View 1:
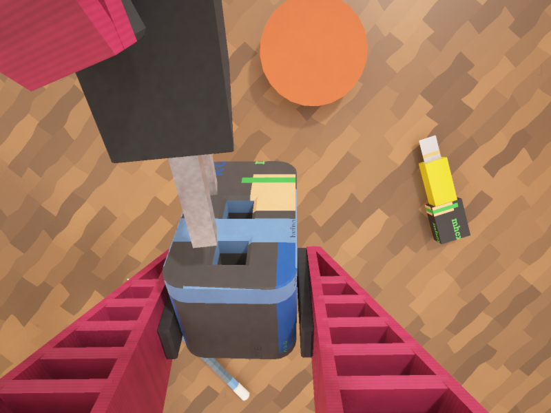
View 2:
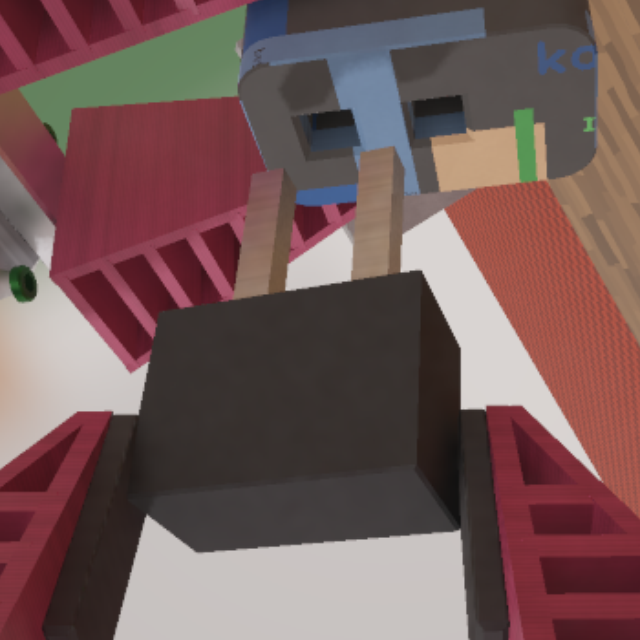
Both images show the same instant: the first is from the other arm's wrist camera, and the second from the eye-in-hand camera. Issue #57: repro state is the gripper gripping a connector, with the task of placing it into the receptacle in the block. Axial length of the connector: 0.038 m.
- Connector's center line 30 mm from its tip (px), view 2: [302, 430]

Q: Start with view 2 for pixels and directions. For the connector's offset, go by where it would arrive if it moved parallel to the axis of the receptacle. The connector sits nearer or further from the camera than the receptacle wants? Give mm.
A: Nearer, 2.1 mm.

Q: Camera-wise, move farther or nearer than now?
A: Farther

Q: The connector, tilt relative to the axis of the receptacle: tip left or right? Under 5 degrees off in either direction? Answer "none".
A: none

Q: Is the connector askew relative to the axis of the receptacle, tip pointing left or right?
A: Right

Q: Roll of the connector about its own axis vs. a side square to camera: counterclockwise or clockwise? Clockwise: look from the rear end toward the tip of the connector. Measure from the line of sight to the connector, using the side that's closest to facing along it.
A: Counterclockwise
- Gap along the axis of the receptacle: 8.3 mm
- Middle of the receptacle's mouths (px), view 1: [234, 226]
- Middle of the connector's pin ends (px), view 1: [206, 212]
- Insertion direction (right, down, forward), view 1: [0.03, 0.77, 0.64]
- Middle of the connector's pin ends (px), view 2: [327, 171]
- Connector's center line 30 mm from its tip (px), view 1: [163, 18]
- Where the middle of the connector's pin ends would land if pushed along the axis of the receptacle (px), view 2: [330, 113]
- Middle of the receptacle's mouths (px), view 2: [383, 128]
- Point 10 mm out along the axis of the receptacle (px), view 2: [384, 198]

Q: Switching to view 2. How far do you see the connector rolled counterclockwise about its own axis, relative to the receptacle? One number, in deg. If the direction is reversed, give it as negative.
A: +9

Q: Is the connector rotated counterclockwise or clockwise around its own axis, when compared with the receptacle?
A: Counterclockwise

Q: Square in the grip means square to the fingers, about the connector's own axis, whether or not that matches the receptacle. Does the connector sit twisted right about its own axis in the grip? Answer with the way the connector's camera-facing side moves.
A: No
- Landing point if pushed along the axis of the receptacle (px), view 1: [213, 246]
